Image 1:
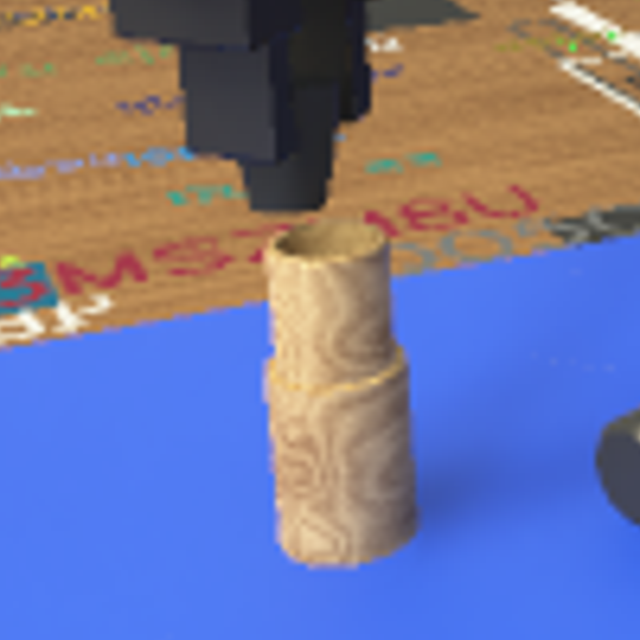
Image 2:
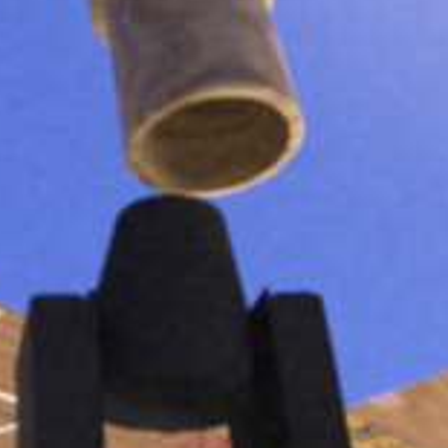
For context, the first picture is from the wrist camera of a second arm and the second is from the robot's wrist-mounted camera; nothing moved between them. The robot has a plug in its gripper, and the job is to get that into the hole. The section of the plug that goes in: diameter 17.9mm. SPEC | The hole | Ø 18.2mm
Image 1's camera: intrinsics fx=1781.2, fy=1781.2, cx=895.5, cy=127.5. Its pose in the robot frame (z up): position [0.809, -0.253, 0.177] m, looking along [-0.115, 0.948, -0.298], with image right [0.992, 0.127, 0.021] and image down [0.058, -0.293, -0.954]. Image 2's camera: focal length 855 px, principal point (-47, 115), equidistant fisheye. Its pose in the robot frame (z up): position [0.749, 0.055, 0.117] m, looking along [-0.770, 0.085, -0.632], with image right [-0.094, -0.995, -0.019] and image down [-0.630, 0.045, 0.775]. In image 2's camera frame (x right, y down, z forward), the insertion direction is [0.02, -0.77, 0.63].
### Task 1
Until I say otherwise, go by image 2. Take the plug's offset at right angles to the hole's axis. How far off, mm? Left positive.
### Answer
6.8 mm

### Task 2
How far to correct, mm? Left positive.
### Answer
-6.8 mm

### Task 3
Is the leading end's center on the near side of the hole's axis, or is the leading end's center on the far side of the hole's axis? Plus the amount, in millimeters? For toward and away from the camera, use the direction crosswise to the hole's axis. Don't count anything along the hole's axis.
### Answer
far side, 7.9 mm

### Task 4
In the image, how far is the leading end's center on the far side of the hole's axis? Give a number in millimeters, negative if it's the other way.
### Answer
7.9

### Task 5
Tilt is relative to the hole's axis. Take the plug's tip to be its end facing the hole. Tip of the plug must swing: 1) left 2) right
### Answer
1

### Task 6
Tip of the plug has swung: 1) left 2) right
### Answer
2
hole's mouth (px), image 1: (326, 240)
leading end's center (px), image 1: (288, 206)
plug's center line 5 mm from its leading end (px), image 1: (287, 179)
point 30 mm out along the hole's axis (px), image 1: (314, 80)
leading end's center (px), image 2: (170, 224)
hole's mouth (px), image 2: (214, 147)
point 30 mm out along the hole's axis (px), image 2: (258, 394)
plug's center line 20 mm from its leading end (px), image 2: (167, 380)
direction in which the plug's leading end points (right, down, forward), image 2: [0.14, -0.78, 0.61]
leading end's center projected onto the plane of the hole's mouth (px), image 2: (166, 194)
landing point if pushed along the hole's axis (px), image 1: (290, 227)
